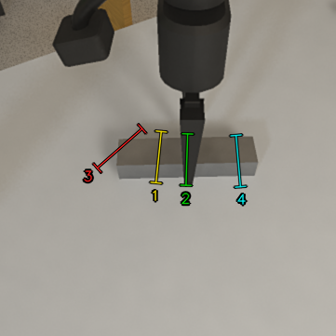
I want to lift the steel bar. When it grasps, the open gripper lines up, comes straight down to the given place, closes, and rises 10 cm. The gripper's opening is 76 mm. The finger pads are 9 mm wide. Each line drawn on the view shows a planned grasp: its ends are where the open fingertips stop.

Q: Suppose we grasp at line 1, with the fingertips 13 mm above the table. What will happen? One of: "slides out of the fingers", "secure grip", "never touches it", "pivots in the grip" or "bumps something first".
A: pivots in the grip
